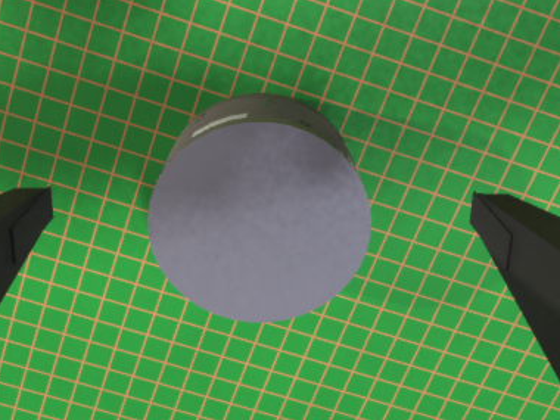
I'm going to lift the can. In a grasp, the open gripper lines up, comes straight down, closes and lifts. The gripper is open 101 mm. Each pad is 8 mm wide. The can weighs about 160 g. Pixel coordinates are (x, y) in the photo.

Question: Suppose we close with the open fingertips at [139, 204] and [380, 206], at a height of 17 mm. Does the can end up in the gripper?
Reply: Yes.
